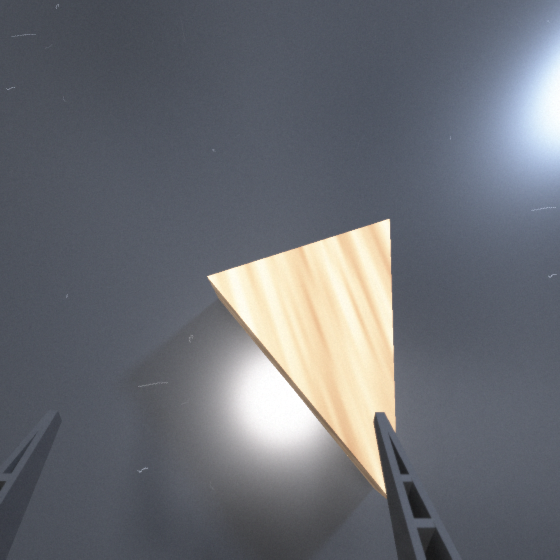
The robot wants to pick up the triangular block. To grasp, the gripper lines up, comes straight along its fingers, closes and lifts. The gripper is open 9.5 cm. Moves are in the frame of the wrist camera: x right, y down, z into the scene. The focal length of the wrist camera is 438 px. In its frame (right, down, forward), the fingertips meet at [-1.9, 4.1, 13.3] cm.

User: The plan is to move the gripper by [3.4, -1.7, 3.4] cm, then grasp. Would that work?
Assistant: Yes.

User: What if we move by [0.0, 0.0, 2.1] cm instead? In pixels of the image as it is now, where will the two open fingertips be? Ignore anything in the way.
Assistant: [89, 397] and [360, 398]

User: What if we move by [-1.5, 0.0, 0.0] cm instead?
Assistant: [11, 415] and [326, 416]

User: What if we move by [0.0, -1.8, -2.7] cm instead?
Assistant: [4, 376] and [397, 378]

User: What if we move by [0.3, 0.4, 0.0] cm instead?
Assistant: [71, 428] and [385, 429]

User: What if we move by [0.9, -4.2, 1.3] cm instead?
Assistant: [105, 275] and [391, 277]

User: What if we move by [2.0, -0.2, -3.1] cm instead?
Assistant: [79, 450] and [489, 451]
